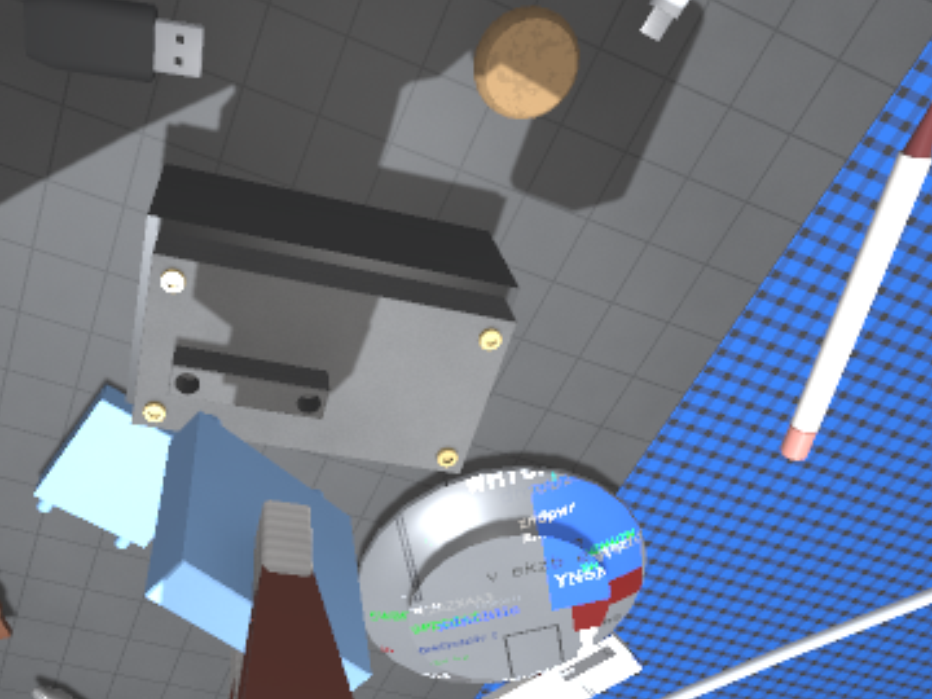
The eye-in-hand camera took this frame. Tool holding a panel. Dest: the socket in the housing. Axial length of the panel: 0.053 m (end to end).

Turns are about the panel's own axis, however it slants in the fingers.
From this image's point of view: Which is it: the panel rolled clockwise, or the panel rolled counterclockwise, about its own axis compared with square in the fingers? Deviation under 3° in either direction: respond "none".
clockwise
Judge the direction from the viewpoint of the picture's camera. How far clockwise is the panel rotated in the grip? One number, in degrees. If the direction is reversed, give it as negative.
31
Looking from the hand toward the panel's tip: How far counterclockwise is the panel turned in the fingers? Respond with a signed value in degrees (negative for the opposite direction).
-31
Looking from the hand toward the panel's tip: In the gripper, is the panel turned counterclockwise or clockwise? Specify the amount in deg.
31° clockwise
